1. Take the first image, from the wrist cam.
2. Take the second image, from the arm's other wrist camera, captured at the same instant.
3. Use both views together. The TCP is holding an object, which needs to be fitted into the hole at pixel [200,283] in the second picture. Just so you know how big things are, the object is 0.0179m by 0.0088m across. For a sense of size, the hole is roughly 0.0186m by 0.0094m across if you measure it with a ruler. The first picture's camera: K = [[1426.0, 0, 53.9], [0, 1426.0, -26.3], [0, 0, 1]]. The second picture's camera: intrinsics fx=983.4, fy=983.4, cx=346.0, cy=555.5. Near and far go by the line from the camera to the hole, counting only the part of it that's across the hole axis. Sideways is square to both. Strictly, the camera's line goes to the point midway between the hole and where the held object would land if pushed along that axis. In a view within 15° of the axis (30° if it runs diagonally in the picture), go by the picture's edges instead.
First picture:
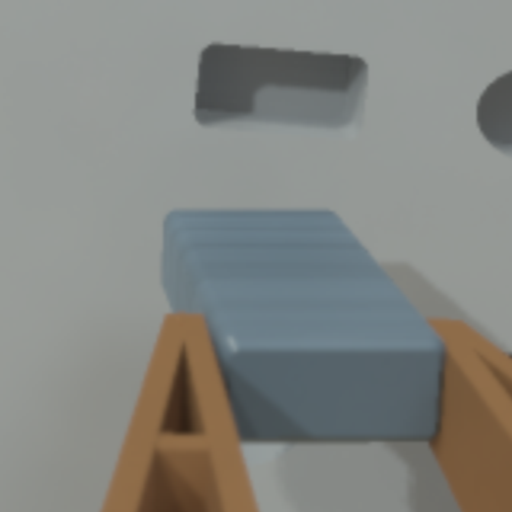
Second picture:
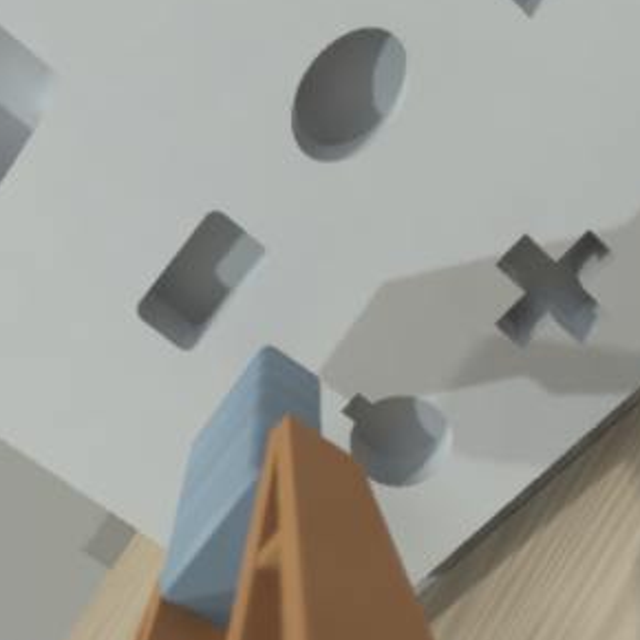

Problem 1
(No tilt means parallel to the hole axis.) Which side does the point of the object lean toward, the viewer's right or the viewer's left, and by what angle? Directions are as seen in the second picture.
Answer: The viewer's left, 1.8°
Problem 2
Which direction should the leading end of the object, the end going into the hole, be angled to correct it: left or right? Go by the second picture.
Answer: right
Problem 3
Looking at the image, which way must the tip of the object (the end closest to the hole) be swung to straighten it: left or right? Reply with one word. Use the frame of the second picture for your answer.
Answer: right
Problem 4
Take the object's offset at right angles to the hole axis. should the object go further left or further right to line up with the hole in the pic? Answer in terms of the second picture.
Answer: further left
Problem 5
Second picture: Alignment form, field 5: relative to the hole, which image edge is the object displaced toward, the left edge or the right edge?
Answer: Right edge
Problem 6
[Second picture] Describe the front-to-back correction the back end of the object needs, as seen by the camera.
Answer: Leaning away from the camera
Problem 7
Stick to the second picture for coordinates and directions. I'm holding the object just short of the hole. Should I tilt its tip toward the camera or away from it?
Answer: Toward the camera.
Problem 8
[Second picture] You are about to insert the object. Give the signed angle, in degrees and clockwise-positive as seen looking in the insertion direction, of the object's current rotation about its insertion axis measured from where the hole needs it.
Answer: -3.9°
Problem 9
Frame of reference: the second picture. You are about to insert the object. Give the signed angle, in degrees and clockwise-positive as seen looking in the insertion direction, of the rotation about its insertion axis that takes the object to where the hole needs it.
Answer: +3.9°
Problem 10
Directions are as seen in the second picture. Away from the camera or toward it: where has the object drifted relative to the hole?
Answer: Away from it
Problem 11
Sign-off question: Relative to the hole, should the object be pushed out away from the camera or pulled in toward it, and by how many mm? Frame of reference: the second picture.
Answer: In toward the camera, 8.7 mm
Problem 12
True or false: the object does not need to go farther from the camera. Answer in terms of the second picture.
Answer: True
